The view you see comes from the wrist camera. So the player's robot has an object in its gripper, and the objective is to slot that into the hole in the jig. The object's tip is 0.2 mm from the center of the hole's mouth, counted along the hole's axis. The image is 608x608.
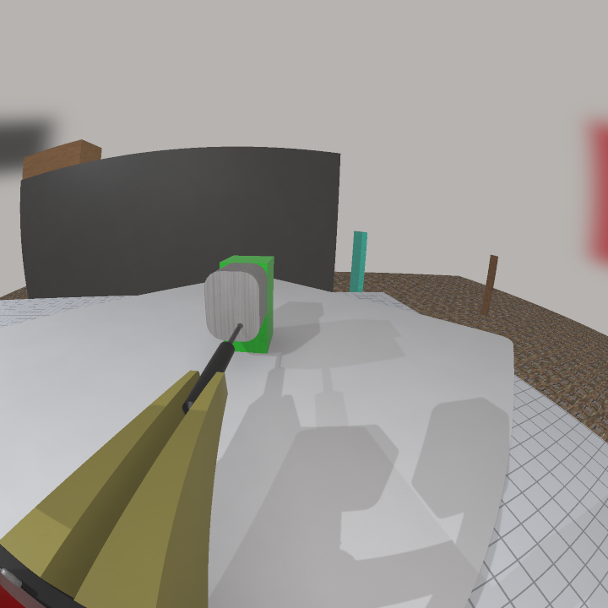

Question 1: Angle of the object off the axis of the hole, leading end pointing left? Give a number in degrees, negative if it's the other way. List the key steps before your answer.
Leading end at (239, 325)
50 mm back along its center line: (216, 366)
If it were straight, that would be at (215, 366)
The difference has a component of 1.0 px right
At about 2.06 px/mm, that's 1.0 / 2.06 = 0.5 mm
Its tail end leans asin(0.5 / 50) = 1° that way, so its leading end points left
Final answer: 1
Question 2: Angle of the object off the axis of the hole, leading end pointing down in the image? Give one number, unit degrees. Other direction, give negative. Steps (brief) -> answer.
Leading end at (239, 325)
50 mm back along its center line: (216, 366)
If it were straight, that would be at (215, 366)
The difference has a component of 0.6 px down in the image
At about 1.92 px/mm, that's 0.6 / 1.92 = 0.3 mm
Its tail end leans asin(0.3 / 50) = 0° that way
Final answer: 0
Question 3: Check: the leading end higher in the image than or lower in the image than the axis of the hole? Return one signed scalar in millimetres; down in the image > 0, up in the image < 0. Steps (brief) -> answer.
Leading end at (239, 325), hole at (240, 326)
Gap along the axis ≈ 0.2 mm
Pushed straight in, it lands at (239, 325)
Its miss has a component of 0.2 px up in the image
Scale that way ≈ 1.51 px/mm
Offset = 0.2 / 1.51 = 0.1 mm
Final answer: -0.1
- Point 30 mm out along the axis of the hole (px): (227, 347)
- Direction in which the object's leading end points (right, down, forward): [0.00, -0.30, 0.95]
